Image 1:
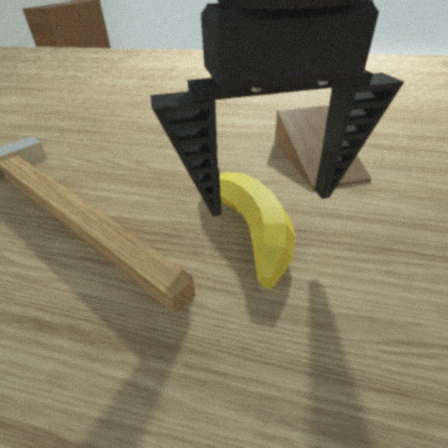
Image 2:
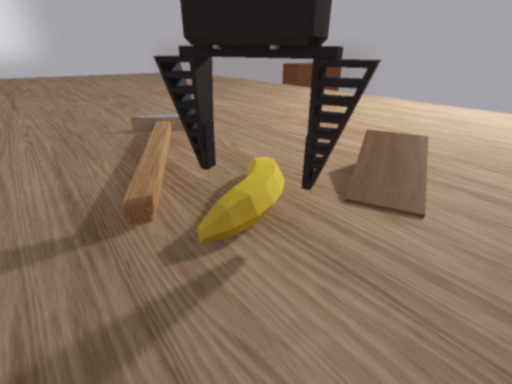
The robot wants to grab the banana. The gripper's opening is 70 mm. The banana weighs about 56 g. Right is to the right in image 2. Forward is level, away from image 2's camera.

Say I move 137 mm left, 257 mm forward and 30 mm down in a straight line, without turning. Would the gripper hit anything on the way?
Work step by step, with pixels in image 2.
Path of the gripper's tip: (254, 175) to (167, 126)
Height above the table: 30 mm to 0 mm
After 36 mm, a finger hits the banana at (273, 174).
Answer: Yes
